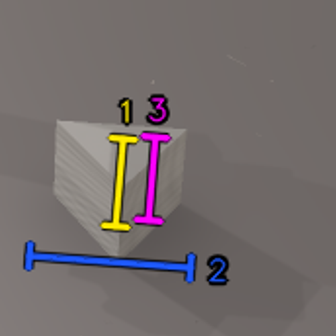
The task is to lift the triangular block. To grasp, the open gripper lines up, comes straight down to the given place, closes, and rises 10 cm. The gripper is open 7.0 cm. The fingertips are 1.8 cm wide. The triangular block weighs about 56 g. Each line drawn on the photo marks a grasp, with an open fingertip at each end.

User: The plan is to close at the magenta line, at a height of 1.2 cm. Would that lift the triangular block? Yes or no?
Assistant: No
